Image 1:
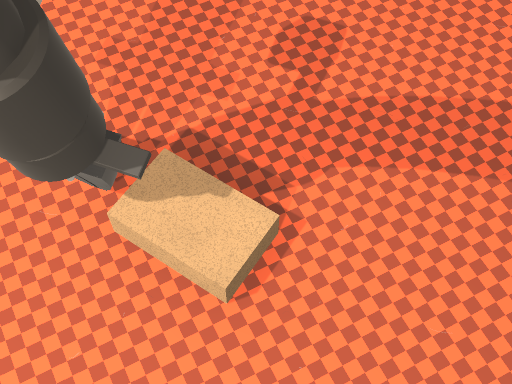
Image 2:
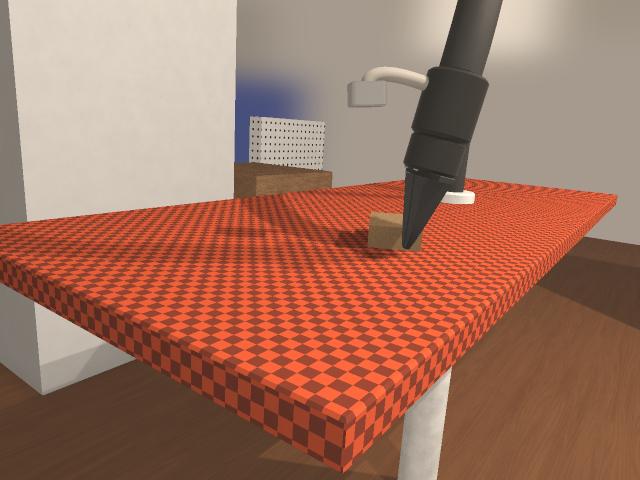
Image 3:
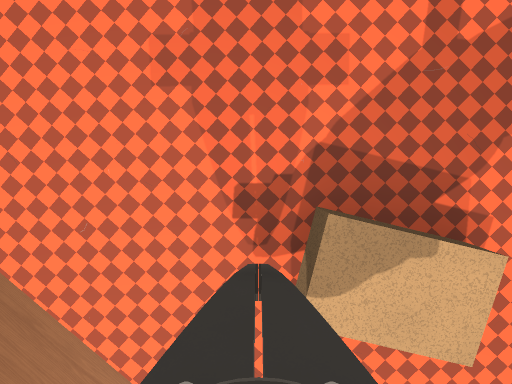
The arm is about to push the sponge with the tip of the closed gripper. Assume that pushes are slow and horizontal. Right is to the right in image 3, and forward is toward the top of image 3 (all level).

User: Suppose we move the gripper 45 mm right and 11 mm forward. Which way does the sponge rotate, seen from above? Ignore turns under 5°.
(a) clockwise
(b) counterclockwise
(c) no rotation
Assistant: a

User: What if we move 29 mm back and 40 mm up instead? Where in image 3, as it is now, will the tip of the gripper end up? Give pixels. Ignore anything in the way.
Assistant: (258, 368)
